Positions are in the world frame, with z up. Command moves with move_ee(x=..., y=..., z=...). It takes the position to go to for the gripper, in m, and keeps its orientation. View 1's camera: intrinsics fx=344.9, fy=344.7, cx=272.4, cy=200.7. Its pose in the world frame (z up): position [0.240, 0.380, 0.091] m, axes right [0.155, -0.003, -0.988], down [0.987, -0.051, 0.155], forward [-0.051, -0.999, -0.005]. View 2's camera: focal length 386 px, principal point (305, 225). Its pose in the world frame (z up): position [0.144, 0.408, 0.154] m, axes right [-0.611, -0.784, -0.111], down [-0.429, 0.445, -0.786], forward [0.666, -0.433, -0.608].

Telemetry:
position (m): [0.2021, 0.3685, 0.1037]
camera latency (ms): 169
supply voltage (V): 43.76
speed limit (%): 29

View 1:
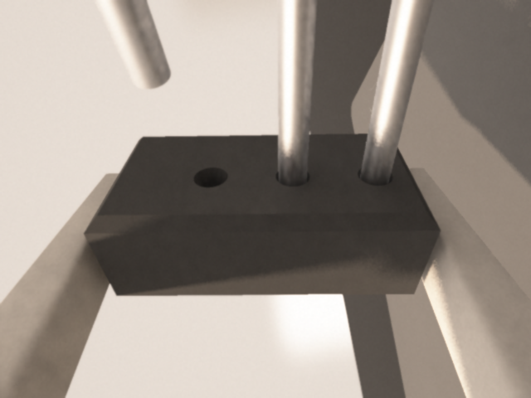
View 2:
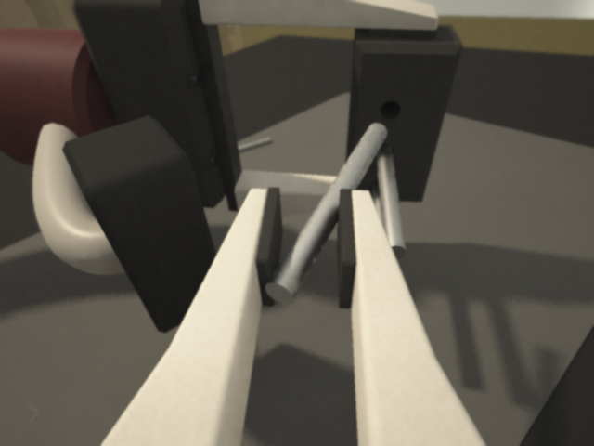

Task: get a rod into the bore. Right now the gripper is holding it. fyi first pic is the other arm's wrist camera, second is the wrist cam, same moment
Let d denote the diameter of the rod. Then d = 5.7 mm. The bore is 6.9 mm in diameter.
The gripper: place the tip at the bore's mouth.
move_ee(x=0.2151, y=0.3486, z=0.1006)

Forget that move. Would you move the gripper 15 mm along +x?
move_ee(x=0.2171, y=0.3685, z=0.1037)
